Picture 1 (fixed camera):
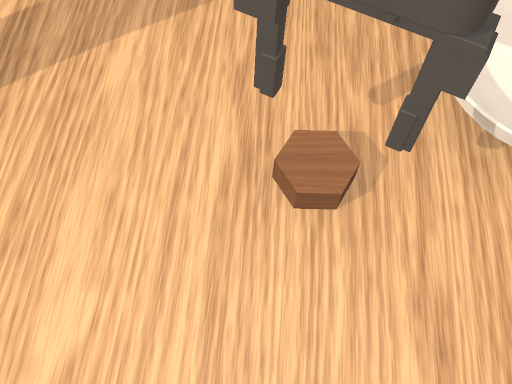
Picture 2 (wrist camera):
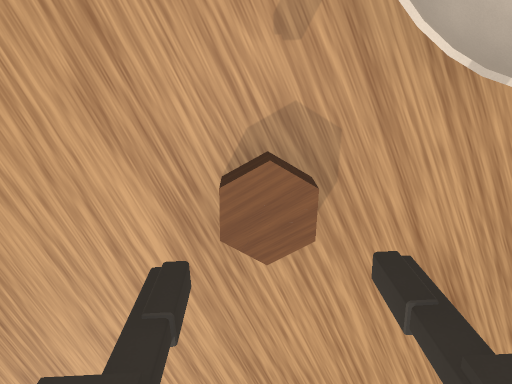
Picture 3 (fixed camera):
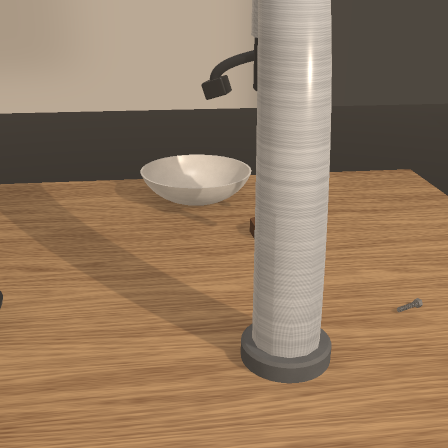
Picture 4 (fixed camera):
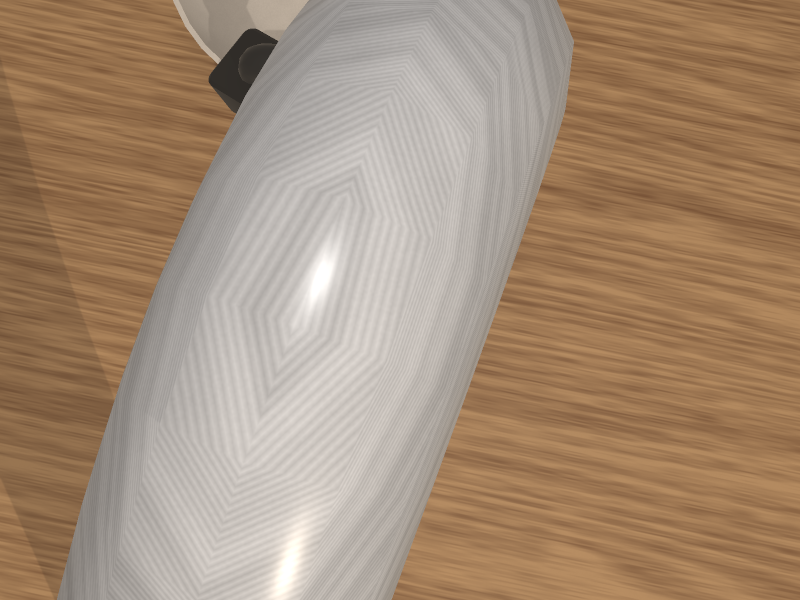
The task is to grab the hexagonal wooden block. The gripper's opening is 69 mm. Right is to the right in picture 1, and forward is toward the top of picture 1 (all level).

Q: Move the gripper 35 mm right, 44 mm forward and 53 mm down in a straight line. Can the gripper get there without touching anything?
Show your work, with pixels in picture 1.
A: Path of the gripper's tip: (331, 114) to (364, 112)
Height above the table: 73 mm to 20 mm
Nothing is in the way.
Answer: Yes.
